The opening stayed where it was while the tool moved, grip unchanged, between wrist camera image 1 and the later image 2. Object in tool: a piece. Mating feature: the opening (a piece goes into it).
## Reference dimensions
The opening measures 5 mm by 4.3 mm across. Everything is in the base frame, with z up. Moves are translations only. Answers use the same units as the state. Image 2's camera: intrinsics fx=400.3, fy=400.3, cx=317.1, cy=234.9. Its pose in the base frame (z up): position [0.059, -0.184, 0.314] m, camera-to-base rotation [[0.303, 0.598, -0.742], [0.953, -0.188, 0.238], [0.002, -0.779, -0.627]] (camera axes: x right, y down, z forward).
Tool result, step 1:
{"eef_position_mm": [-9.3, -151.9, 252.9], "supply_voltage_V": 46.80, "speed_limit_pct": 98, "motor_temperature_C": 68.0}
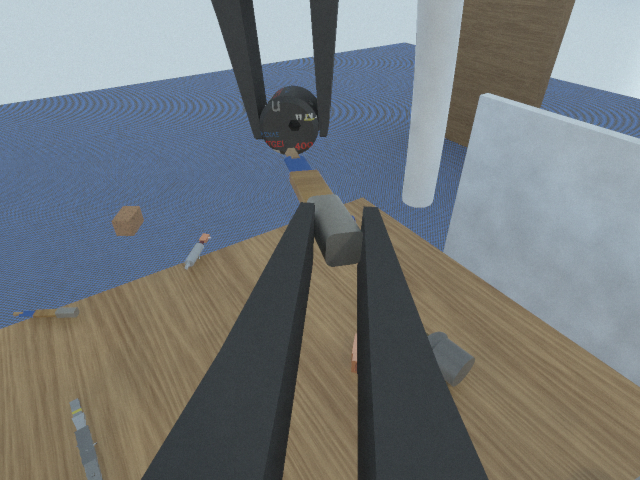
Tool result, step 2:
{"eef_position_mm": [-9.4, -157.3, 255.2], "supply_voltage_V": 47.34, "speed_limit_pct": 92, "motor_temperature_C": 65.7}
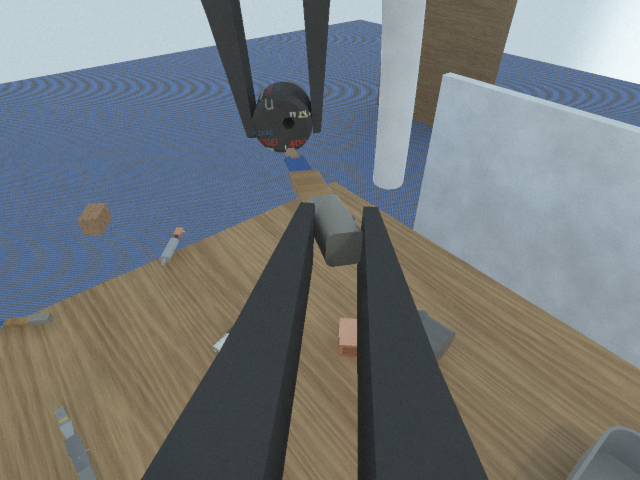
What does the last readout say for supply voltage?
47.34 V
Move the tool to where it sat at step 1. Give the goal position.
[-9.3, -151.9, 252.9]
